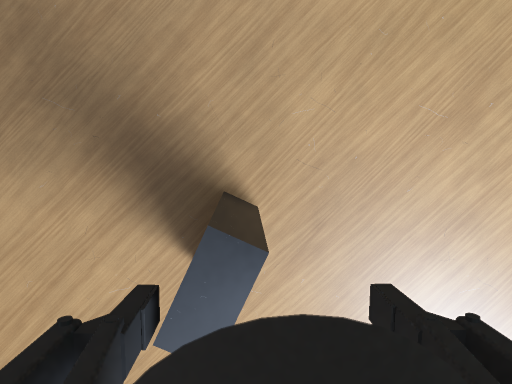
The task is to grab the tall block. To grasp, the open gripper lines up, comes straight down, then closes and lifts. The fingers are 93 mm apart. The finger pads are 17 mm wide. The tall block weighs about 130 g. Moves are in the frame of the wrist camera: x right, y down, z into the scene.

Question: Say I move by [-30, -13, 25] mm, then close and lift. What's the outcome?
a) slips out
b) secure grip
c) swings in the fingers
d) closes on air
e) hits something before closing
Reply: b
